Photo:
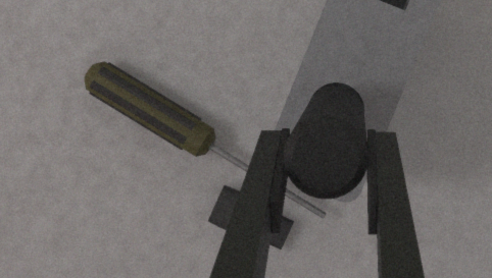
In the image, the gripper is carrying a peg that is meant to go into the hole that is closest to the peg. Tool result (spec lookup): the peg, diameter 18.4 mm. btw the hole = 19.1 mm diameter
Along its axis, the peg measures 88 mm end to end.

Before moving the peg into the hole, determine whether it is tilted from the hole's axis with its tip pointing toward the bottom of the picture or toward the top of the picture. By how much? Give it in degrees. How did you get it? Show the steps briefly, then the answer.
Tip at (335, 113)
50 mm back along its center line: (330, 134)
If it were straight, that would be at (330, 127)
The difference has a component of 7.9 px toward the bottom of the picture
At about 3.82 px/mm, that's 7.9 / 3.82 = 2.1 mm
Its back end leans asin(2.1 / 50) = 2° that way, so its tip points toward the top of the picture
=> Up, 2 degrees

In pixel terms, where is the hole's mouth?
(336, 110)

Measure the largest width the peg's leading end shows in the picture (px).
44 px

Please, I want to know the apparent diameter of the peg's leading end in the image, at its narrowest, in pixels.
44 px

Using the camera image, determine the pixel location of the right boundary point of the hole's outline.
(364, 111)

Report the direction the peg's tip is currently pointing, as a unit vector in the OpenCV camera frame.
[0.03, -0.11, 0.99]

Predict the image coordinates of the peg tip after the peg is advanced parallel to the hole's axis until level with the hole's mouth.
(336, 111)

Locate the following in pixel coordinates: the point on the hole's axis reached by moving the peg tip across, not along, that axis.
(335, 112)
